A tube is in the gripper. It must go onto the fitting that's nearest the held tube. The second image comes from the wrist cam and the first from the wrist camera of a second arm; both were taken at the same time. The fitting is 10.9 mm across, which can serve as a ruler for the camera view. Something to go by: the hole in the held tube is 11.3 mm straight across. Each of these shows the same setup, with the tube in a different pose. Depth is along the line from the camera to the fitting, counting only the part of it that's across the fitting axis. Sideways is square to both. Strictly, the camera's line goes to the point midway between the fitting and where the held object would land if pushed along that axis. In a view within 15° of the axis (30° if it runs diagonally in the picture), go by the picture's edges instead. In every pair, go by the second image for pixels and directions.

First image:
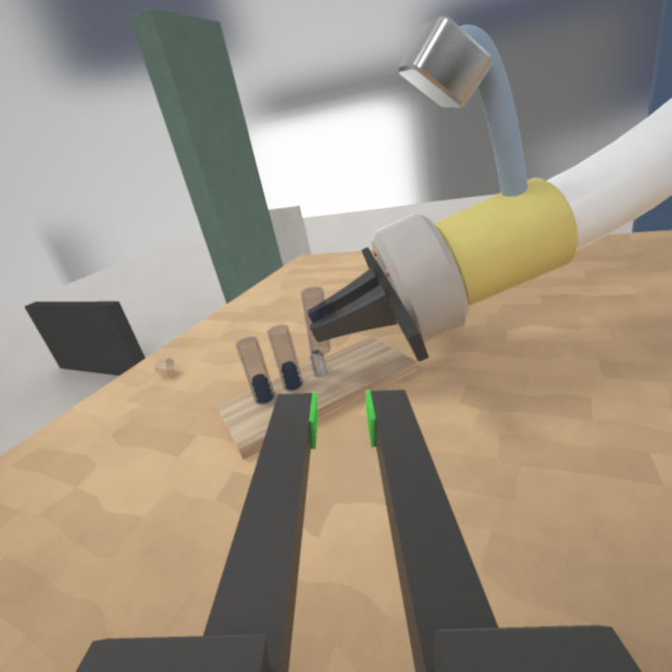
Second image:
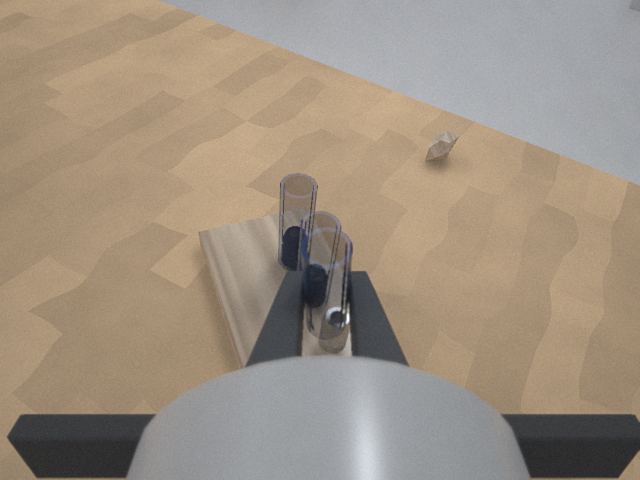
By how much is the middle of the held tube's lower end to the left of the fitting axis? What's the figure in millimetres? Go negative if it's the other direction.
4

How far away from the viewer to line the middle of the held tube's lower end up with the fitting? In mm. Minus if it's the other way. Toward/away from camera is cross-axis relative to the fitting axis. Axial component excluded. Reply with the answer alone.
5
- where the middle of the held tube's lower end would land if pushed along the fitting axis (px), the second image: (325, 326)
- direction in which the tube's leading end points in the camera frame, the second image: [0.00, 0.61, 0.79]
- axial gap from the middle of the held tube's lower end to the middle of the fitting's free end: 3 mm

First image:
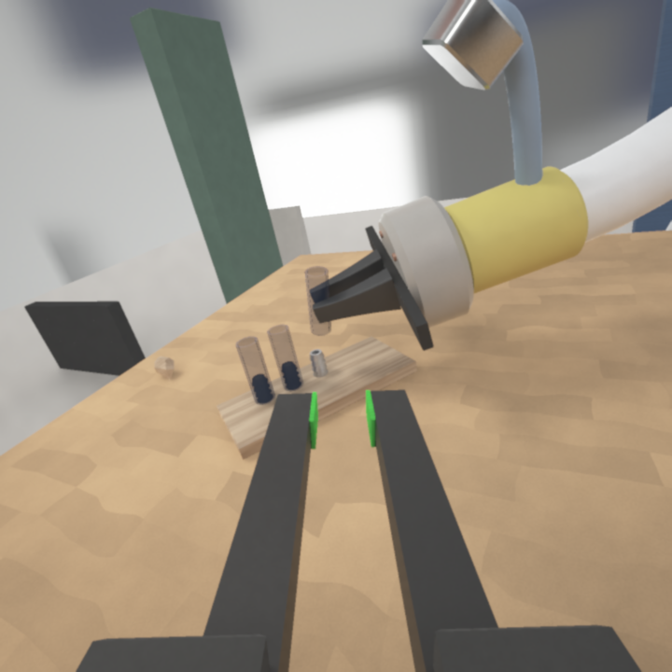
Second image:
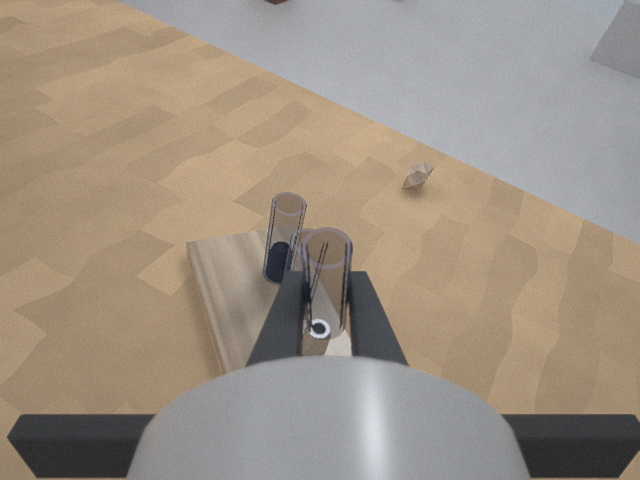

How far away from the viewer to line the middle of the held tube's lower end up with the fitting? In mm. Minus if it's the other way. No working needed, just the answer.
7
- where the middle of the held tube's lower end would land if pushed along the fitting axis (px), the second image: (318, 344)
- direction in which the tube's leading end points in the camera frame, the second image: [0.00, 0.61, 0.79]
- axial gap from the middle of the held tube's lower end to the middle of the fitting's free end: 16 mm

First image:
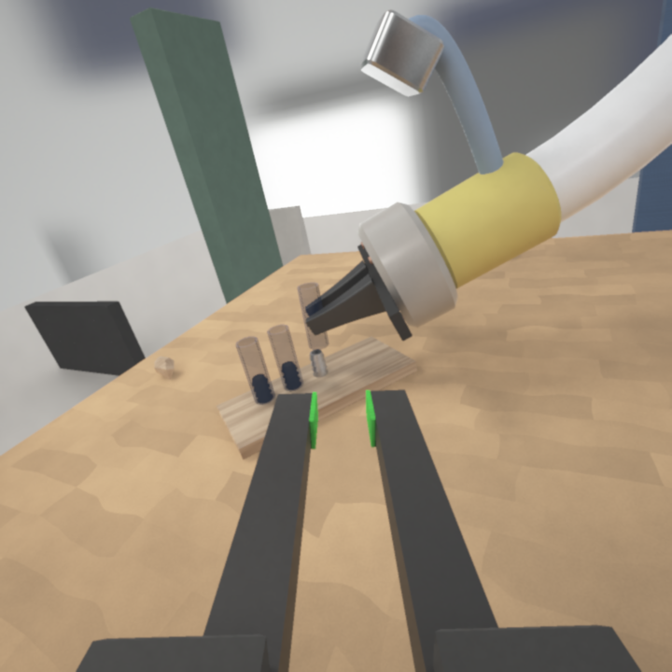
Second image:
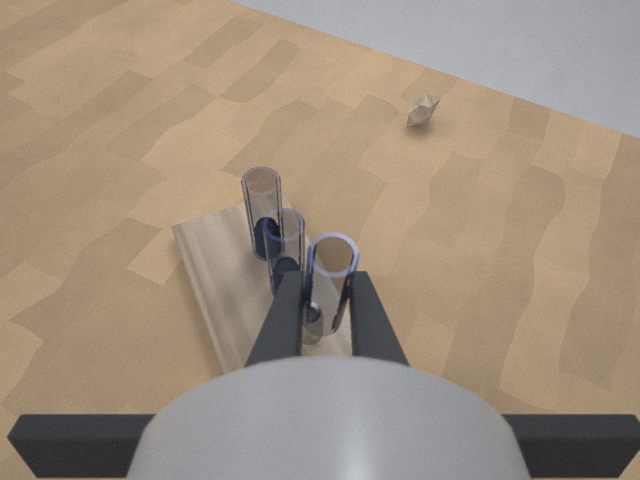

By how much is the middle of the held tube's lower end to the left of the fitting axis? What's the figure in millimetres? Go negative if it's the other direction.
-4

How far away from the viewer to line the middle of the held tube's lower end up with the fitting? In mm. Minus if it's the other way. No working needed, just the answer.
3
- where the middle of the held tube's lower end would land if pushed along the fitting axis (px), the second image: (321, 320)
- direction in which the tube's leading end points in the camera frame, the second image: [-0.08, 0.54, 0.84]
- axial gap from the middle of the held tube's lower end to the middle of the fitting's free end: 2 mm

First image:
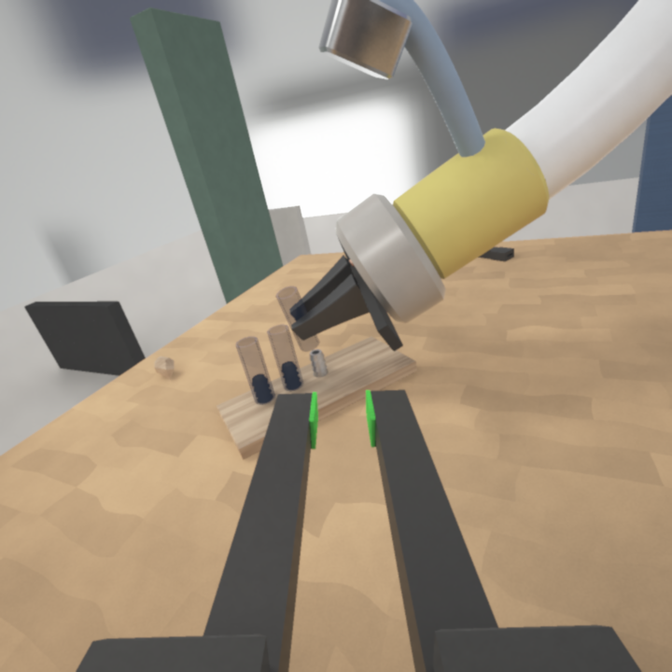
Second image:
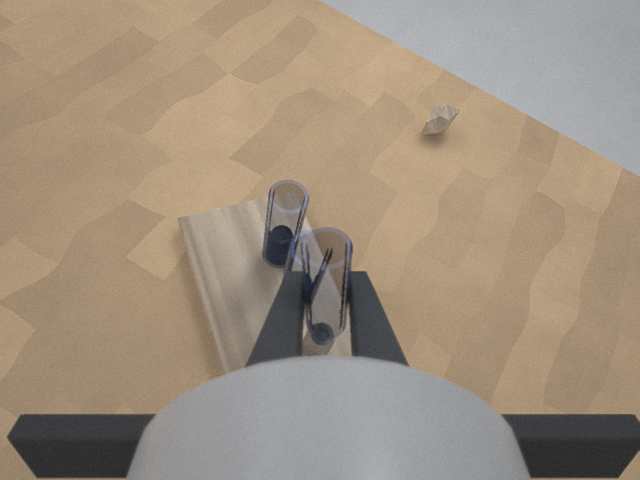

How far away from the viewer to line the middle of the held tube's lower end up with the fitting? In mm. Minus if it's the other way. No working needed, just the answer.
-2
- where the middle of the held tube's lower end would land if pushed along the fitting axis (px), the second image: (323, 326)
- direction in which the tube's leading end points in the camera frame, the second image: [0.00, 0.61, 0.79]
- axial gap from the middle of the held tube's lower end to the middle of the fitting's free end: 6 mm

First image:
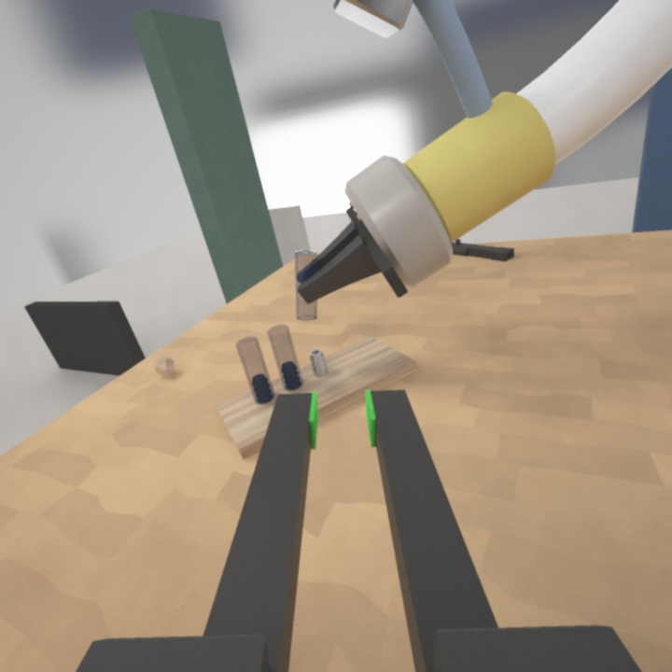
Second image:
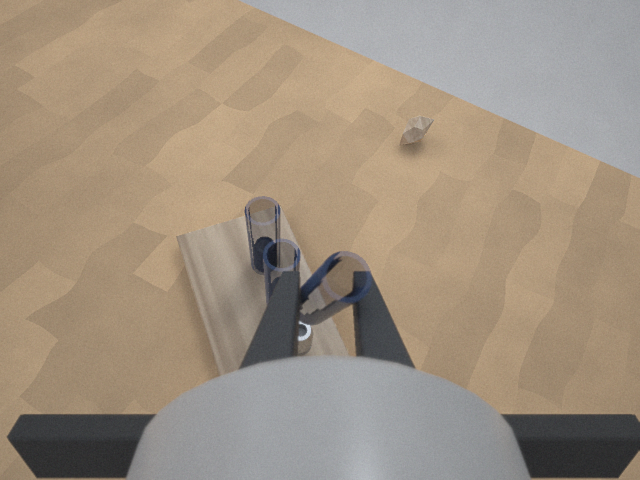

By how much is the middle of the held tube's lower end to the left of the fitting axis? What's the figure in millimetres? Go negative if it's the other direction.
-3

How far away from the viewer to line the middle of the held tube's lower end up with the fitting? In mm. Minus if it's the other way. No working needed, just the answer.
-1
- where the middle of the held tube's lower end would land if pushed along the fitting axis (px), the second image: (307, 329)
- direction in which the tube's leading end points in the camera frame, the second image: [-0.24, 0.32, 0.92]
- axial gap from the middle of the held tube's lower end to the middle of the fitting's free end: 25 mm
